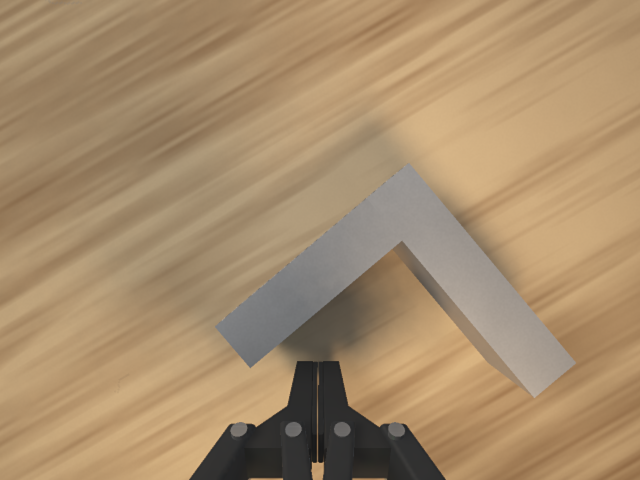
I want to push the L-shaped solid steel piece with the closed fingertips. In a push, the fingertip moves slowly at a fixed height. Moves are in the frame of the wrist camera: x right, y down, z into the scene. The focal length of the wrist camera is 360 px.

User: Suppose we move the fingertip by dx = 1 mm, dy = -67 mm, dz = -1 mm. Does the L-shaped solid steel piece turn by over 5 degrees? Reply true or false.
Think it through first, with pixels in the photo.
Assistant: The push goes from (318, 374) to (320, 188).
In the photo, it goes mostly up.
The center of mass is at (391, 276). Projected to the push's height, it's at (386, 273).
The push's line passes left of the center of mass.
Pushing up, left of the center of mass, turns it clockwise.
Answer: true
